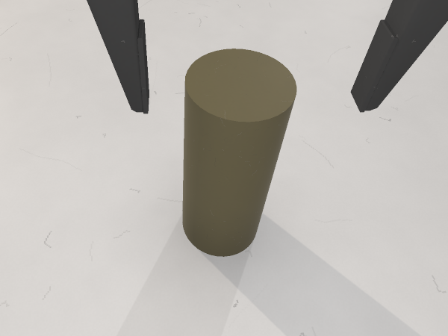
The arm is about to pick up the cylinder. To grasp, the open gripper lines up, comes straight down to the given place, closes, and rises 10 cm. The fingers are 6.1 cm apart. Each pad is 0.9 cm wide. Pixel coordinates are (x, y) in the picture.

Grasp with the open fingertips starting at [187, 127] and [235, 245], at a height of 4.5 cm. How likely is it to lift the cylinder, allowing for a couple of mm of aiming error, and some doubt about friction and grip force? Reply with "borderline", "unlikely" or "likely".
borderline
